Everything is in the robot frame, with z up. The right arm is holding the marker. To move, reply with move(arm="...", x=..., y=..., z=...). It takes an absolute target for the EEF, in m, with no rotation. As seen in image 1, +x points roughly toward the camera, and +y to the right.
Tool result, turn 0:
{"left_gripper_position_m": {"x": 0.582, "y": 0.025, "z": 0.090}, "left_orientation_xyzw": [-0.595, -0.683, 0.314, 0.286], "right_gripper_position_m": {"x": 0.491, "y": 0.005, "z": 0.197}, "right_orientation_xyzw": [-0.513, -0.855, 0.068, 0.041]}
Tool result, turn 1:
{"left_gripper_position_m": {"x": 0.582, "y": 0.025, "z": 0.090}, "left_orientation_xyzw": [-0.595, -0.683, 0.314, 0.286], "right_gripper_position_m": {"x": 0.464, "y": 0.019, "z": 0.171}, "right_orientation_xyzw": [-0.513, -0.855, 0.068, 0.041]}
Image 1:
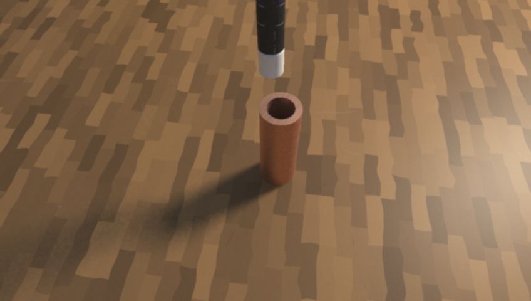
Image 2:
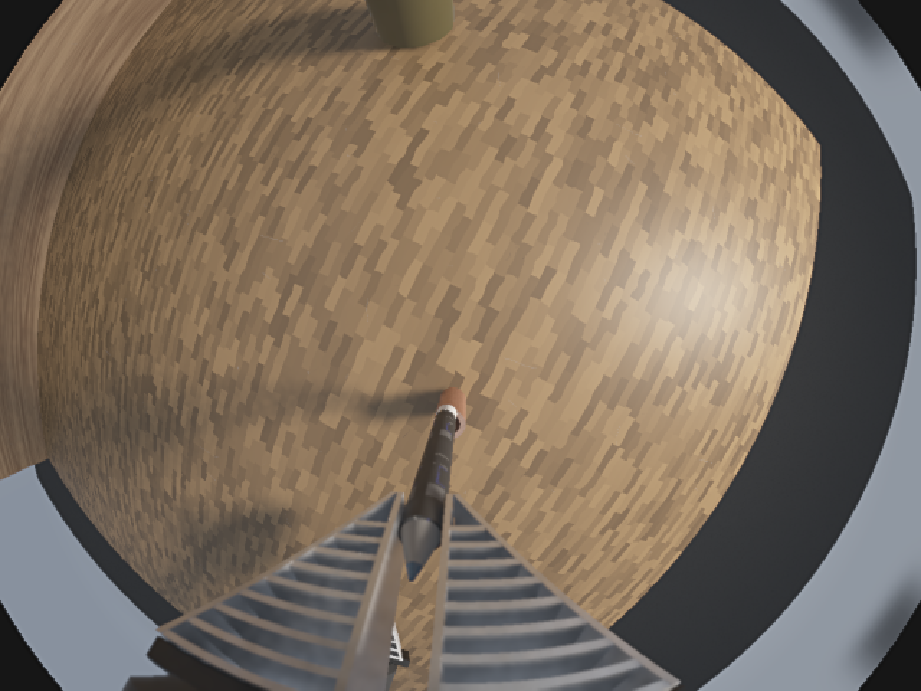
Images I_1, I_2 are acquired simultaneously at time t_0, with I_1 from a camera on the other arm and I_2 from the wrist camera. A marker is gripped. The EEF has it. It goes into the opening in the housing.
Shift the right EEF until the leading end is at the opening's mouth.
move(arm="right", x=0.474, y=0.025, z=0.159)
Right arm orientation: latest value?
[-0.513, -0.855, 0.068, 0.041]
